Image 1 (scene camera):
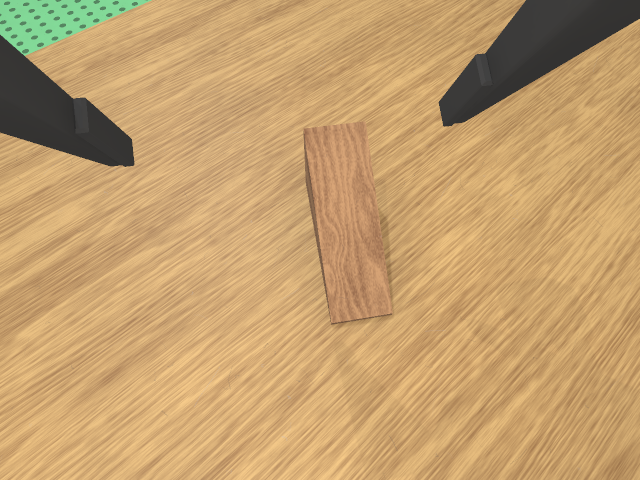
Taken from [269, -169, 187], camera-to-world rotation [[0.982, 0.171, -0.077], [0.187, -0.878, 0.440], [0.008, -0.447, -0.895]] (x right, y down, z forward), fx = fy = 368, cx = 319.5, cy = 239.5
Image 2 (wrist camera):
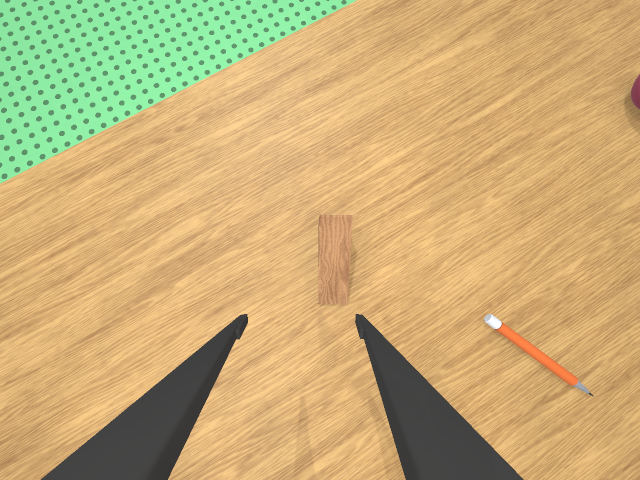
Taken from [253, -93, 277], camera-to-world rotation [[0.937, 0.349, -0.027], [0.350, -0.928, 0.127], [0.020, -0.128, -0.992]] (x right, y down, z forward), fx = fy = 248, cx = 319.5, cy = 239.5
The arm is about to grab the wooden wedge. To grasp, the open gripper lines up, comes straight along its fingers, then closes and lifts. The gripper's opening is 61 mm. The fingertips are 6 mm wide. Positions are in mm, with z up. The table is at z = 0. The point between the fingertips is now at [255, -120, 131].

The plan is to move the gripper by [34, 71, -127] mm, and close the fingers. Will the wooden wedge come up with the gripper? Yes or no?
No

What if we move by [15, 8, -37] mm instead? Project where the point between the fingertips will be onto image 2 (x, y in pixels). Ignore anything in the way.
[328, 305]

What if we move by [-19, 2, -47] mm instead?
[282, 295]

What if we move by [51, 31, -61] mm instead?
[377, 290]

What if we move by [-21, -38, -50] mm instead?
[261, 345]
